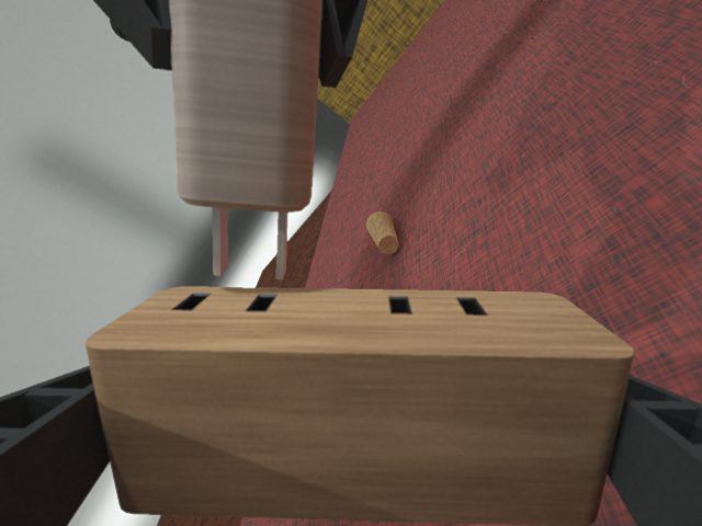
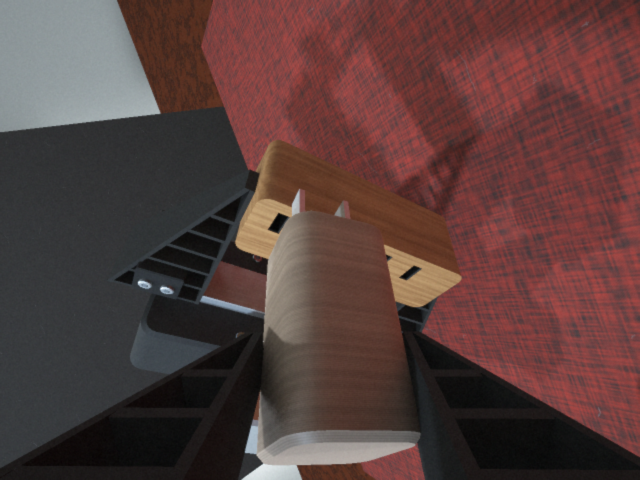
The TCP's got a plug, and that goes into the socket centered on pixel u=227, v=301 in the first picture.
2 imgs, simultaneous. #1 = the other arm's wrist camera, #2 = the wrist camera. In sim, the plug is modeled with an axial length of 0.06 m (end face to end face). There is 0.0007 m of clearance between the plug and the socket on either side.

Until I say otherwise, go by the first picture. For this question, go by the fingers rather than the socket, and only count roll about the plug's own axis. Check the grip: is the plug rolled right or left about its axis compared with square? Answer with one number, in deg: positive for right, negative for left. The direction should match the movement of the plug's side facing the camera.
-24

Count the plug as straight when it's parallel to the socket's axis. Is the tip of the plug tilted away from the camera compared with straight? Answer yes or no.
yes

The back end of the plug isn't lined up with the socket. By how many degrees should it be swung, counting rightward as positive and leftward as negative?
-5°

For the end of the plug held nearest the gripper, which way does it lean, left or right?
right

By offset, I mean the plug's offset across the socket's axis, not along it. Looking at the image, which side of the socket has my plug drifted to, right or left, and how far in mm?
Right, 4.9 mm

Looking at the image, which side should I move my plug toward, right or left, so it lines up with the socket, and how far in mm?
Left, 4.9 mm

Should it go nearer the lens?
Yes

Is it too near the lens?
No

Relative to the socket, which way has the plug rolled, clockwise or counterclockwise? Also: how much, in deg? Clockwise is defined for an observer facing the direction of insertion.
counterclockwise, 7 degrees

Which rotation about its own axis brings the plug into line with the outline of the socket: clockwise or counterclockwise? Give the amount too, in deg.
clockwise, 7 degrees
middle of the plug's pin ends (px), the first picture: (251, 274)
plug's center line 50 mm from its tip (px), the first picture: (254, 11)
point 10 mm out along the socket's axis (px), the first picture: (222, 247)
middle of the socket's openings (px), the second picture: (297, 230)
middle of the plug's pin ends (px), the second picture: (320, 202)
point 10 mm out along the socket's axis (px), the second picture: (295, 256)
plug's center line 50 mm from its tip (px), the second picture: (332, 392)
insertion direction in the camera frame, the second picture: [0.01, -0.76, 0.65]
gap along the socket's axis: 0.7 mm
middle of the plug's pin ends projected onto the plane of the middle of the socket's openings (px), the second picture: (320, 200)
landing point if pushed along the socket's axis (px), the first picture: (251, 277)

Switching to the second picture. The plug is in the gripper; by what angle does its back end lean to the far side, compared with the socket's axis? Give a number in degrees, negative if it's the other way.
2

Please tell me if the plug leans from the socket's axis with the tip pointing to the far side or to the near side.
near side
